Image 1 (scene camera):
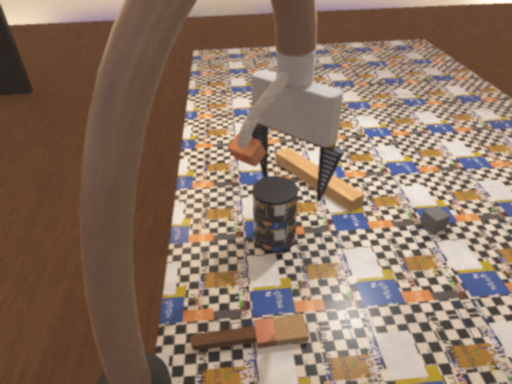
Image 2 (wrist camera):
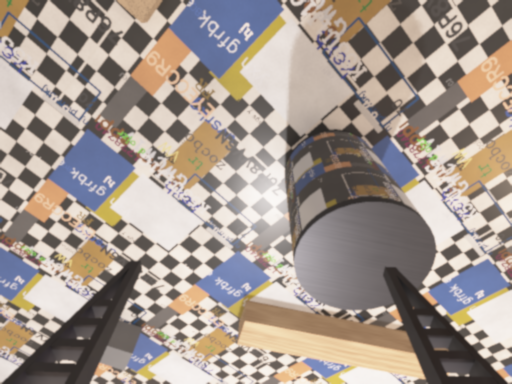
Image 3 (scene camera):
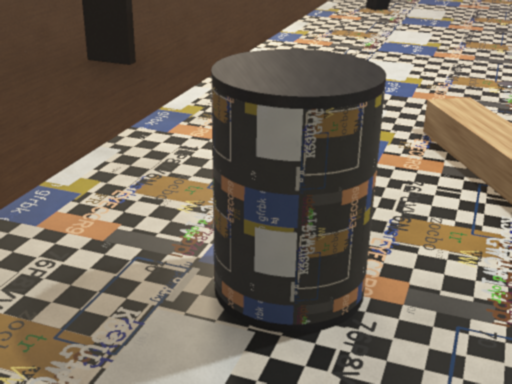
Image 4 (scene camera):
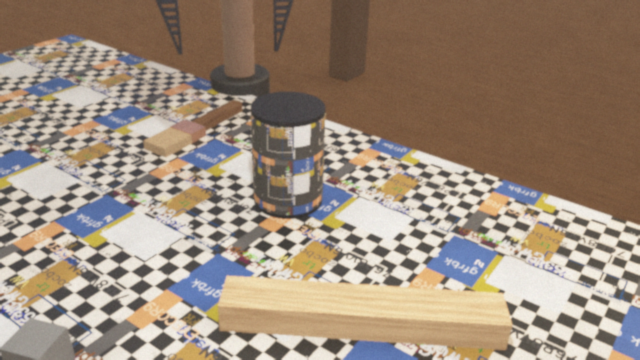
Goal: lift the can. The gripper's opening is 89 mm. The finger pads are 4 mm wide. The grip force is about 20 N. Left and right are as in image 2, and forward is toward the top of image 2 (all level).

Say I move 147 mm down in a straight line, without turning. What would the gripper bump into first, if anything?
The can
